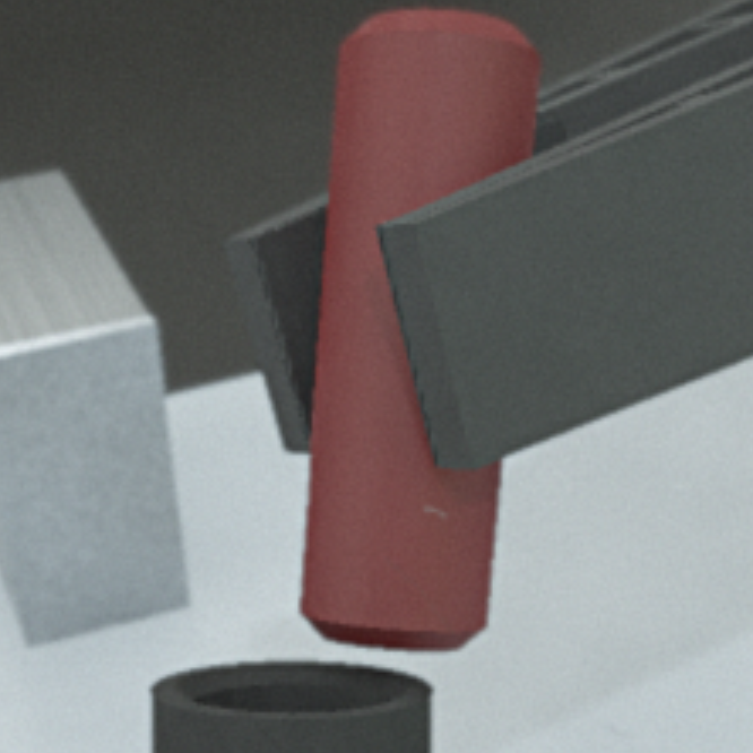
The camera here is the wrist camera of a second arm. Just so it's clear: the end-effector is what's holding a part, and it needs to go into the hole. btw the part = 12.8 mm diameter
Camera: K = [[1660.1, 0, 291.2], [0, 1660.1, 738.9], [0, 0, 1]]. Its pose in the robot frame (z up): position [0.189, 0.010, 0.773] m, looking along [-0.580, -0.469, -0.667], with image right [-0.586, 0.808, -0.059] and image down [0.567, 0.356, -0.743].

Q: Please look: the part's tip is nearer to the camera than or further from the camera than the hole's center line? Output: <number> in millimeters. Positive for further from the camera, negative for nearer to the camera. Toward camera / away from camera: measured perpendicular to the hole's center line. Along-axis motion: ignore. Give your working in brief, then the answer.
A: Tip at (391, 642), hole at (291, 687)
Gap along the axis ≈ 2.2 mm
Pushed straight in, it lands at (390, 673)
Its miss has a component of 14.2 px further from the camera
Scale that way ≈ 3.05 px/mm
Offset = 14.2 / 3.05 = 4.7 mm
Answer: 4.7

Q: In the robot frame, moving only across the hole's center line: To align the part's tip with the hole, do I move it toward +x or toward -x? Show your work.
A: Move to the right ≈ -6.6 mm, along [-0.56, 0.82, -0.04]
Move further from the camera ≈ -4.7 mm, along [-0.72, -0.51, -0.47]
x: -6.6 × -0.56 + -4.7 × -0.72 = 7.1 mm
Answer: +x

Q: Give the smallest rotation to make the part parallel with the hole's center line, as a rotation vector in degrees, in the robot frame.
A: [1, 5, 2]

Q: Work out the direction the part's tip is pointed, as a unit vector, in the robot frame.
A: [0.49, 0.21, -0.85]

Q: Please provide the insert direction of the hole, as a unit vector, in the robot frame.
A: [0.41, 0.23, -0.88]

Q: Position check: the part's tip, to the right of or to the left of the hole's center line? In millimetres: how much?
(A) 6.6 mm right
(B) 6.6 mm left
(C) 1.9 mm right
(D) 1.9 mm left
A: A

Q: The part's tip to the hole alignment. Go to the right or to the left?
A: left

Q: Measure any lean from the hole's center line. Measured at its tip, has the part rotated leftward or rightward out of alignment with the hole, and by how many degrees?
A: Leftward, 4°

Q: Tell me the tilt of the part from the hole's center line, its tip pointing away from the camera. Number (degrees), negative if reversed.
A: -3

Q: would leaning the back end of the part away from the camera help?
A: no

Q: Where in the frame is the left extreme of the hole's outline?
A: (192, 686)

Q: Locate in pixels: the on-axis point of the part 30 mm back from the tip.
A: (429, 179)

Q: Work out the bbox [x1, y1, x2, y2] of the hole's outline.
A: [192, 667, 391, 708]

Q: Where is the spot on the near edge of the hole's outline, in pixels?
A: (288, 708)

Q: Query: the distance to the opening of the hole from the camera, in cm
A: 10.8 cm

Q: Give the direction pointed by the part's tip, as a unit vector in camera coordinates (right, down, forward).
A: [-0.07, 0.98, 0.18]

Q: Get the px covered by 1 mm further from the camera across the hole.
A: 3.2
